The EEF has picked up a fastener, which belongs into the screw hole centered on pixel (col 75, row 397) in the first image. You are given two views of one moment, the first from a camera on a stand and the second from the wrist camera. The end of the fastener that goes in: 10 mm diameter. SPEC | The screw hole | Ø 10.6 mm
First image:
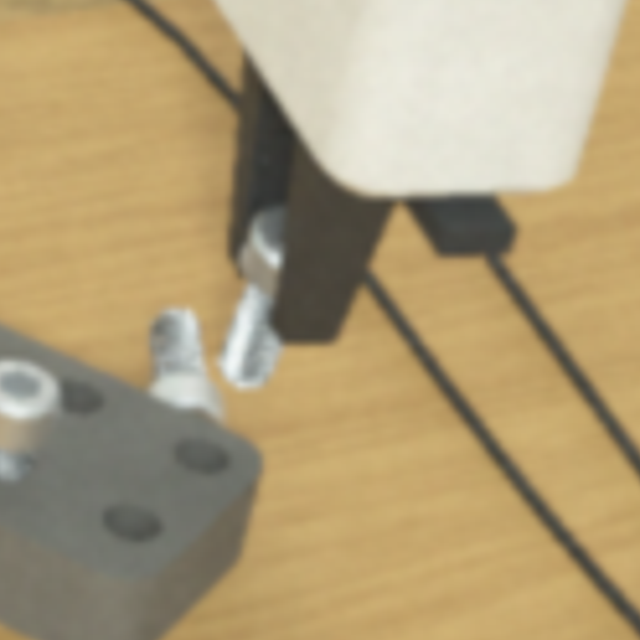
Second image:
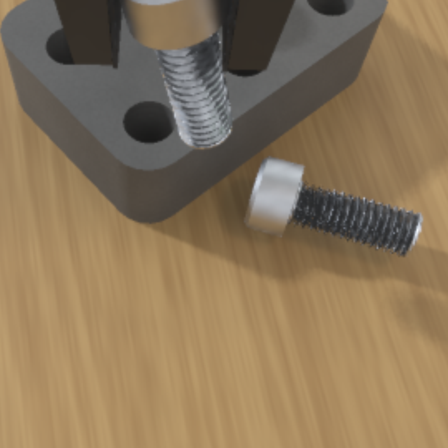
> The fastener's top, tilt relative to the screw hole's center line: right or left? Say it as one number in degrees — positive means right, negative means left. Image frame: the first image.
5
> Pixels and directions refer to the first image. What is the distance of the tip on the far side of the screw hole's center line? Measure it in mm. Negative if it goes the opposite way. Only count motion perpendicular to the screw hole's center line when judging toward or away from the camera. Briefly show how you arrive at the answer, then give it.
The first image: tip at [244, 368], screw hole at [75, 397]
The second image: tip at [206, 127], screw hole at [243, 57]
Let g be the gap along the axis, d the offset away from the first image's camera, and s the offset to the right in the first image
s ≈ 28.6 mm
In the first image it looks 11.1 mm out along the axis: 0.83 g + 0.56 d - 0.01 s = 11.1
In the second image it looks -4.5 mm across the axis (right is positive): 0.95 d - 0.3 s = -4.5
Solving: g = 10.8 mm, d = 4.3 mm
Final answer: 4.3
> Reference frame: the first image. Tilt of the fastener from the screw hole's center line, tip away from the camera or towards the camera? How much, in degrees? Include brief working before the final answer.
Tip at [244, 368]
20 mm back along its center line: [274, 292]
If it were straight, that would be at [266, 275]
The difference has a component of 12.8 px towards the camera
At about 3.03 px/mm, that's 12.8 / 3.03 = 4.2 mm
Its top leans asin(4.2 / 20) = 12° that way, so its tip points away from the camera
Final answer: away, 12°
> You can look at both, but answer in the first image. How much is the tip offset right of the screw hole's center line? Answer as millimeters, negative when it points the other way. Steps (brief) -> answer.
Tip at [244, 368], screw hole at [75, 397]
Gap along the axis ≈ 10.9 mm
Pushed straight in, it lands at [232, 417]
Its miss has a component of 157.6 px right
Scale that way ≈ 5.52 px/mm
Offset = 157.6 / 5.52 = 28.6 mm
Final answer: 28.6
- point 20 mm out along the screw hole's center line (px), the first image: [94, 305]
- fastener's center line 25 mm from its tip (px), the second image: [180, 14]
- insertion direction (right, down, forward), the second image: [0.00, 0.36, 0.93]
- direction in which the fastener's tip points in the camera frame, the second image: [0.23, 0.37, 0.90]
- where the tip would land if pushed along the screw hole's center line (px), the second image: [201, 164]
